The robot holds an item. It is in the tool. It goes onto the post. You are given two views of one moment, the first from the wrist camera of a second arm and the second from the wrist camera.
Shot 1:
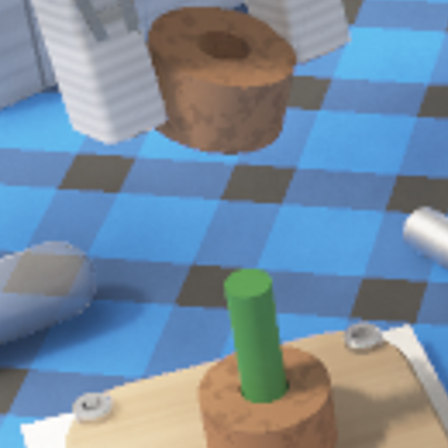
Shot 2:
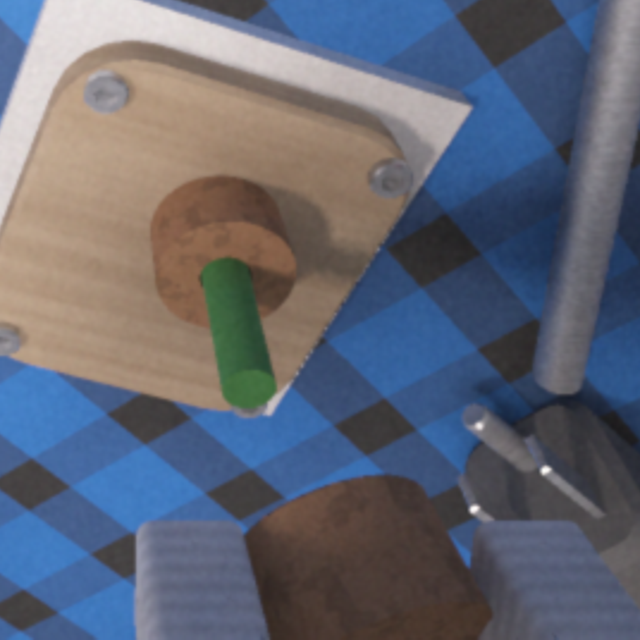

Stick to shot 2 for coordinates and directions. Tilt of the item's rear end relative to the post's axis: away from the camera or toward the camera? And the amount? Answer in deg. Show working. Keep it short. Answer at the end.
If it were straight, the item would be seen about 57° from end-on
It's seen about 70° from end-on
Its rear end leans 70 - 57 = 13° away from the camera, so its leading end points toward the camera
Answer: Away, 13°

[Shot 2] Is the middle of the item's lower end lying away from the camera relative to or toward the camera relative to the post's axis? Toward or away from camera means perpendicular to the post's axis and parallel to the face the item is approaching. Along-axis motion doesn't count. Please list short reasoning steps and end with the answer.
Shot 2: leading end at (326, 531), post at (249, 389)
Shot 1: leading end at (211, 114), post at (248, 282)
Let g be the gap along the axis, d the offset away from shot 2's camera, and s the offset to the right in shot 2
s ≈ 4.3 mm
In shot 2 it looks 12.6 mm out along the axis: 0.76 g + 0.65 d - 0.02 s = 12.6
In shot 1 it looks 22.2 mm out along the axis: 0.79 g - 0.44 d + 0.42 s = 22.2
Solving: g = 22.2 mm, d = -6.5 mm
Answer: Toward

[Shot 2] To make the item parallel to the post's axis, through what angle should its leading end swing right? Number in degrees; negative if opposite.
11

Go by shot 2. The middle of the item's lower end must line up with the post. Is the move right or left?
Left

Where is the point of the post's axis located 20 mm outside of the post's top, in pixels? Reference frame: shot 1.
(228, 159)

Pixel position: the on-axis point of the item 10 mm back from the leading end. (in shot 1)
(223, 47)

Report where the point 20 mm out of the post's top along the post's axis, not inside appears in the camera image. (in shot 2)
(284, 557)

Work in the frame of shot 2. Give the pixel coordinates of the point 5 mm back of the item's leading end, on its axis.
(353, 590)

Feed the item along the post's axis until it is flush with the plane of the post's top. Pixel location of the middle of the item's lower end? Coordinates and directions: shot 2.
(278, 343)

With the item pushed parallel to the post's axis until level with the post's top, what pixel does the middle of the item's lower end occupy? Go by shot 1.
(233, 251)

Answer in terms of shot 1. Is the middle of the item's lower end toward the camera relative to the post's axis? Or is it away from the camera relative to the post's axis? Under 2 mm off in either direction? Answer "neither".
Away

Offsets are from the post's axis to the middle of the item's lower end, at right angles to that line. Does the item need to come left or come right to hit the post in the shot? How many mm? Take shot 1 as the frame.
Right, 1.3 mm

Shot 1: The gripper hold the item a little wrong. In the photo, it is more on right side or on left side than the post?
Left side
